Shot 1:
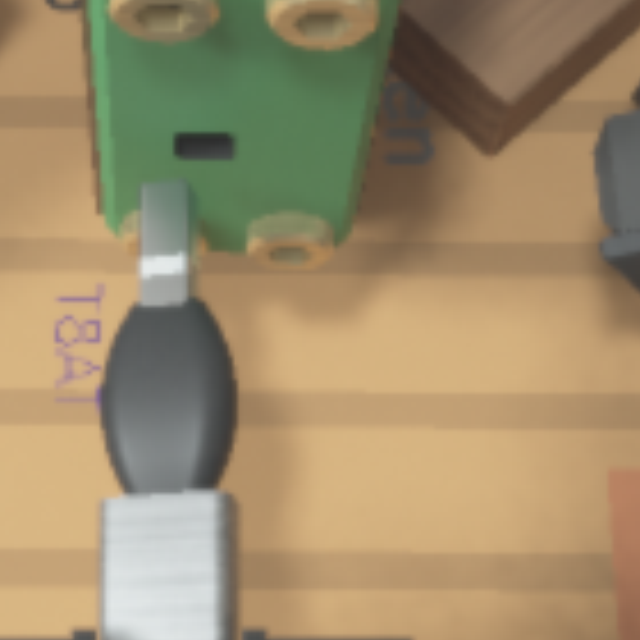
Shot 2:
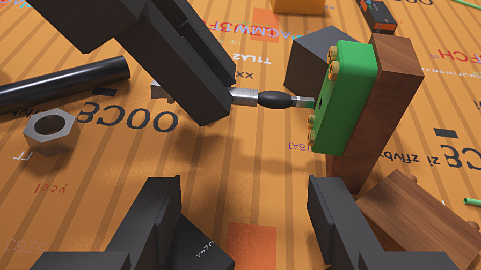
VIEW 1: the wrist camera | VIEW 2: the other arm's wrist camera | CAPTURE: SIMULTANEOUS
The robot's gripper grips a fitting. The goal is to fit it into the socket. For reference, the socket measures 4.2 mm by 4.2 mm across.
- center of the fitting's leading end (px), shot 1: (169, 190)
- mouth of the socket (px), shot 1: (205, 146)
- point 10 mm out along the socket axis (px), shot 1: (199, 275)
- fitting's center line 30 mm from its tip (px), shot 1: (169, 598)
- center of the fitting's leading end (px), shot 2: (313, 103)
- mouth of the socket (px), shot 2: (320, 103)
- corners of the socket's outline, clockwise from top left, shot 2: (321, 95), (322, 102), (319, 110), (319, 103)
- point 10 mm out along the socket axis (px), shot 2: (296, 99)
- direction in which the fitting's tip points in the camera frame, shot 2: [1.00, 0.09, 0.00]
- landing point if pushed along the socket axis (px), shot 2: (318, 104)
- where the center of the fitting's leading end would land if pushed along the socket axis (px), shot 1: (170, 162)
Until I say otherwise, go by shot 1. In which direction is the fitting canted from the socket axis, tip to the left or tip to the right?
left
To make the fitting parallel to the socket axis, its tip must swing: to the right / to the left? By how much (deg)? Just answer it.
right, 2.7 deg
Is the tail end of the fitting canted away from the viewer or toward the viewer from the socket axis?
away
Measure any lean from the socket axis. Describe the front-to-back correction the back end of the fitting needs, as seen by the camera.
Leaning toward the camera
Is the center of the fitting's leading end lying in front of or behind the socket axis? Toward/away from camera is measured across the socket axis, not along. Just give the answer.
behind
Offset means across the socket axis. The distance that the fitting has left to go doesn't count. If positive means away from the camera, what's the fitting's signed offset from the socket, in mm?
+3 mm
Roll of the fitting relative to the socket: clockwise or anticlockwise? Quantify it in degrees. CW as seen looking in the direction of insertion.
Unclear from this view: probably between 1.0 deg anticlockwise and 34.0 deg anticlockwise. A closer look or another angle would help.
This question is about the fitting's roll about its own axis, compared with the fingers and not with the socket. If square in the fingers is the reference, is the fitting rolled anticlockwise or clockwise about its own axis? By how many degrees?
Hard to tell from this view: probably between 6.0 deg clockwise and 27.0 deg anticlockwise. I'd look again from closer, or from another side.
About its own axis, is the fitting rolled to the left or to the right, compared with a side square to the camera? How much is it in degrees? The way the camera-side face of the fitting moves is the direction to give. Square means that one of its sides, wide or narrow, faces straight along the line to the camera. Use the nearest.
Hard to tell from this view: somewhere between 40.0 deg left and 3.0 deg right. I'd look again from closer, or from another side.
